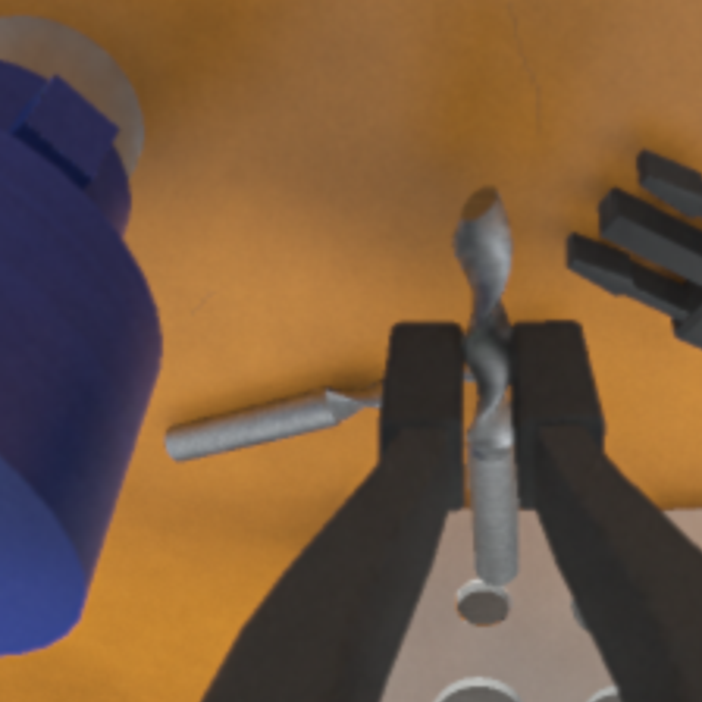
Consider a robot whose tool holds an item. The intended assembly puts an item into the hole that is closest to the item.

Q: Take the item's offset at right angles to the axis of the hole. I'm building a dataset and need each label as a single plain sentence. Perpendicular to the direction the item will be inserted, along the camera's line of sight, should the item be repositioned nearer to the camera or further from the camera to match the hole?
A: It should be repositioned further from the camera.
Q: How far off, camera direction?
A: 3.5 mm too close to the camera.
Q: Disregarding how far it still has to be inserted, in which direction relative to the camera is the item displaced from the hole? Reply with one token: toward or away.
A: toward
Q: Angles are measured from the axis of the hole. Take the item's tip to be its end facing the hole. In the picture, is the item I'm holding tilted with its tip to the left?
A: No
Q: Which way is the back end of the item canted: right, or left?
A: It's canted left.
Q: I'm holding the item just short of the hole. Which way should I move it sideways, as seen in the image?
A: Left.
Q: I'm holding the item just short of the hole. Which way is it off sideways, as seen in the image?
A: Right.
